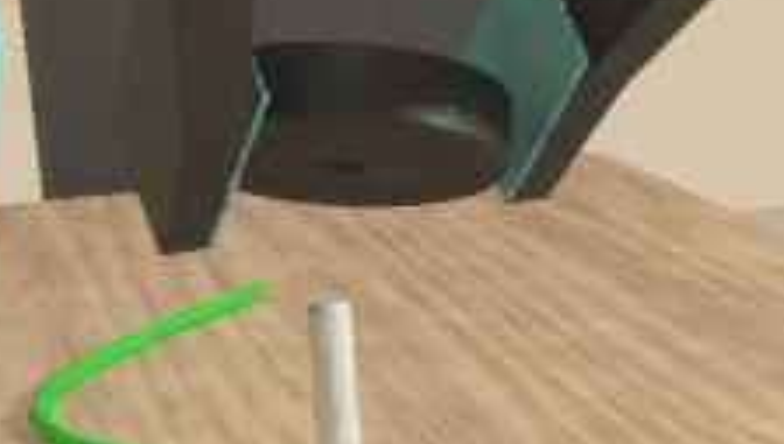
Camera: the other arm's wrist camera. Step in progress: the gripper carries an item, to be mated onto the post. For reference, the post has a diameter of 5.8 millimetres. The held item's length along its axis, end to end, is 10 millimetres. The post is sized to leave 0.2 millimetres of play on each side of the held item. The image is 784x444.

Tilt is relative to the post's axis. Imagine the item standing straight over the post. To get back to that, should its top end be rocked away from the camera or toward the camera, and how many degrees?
Toward the camera, 24 degrees.
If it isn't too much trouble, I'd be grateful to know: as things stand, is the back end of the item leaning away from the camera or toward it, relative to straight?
Away
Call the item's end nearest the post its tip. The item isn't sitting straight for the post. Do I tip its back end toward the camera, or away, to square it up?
Toward
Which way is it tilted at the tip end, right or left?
left
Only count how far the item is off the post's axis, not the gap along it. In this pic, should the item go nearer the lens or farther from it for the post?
Nearer
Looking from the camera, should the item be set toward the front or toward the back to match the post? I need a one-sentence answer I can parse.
It should be set toward the front.
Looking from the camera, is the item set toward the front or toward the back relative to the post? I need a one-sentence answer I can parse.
It is set toward the back.
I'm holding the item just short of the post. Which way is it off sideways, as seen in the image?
Right.
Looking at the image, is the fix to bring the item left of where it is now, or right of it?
The fix is to bring it left.
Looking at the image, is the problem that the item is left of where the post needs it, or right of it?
It's right of it.
